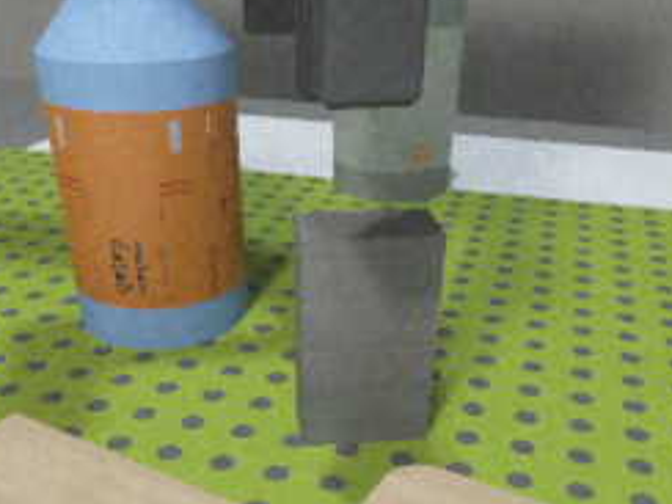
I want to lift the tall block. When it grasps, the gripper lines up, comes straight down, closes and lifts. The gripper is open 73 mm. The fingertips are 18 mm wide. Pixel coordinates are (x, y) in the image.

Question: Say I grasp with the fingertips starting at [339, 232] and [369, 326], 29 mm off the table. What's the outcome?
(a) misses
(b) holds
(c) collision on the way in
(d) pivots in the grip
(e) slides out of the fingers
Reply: c
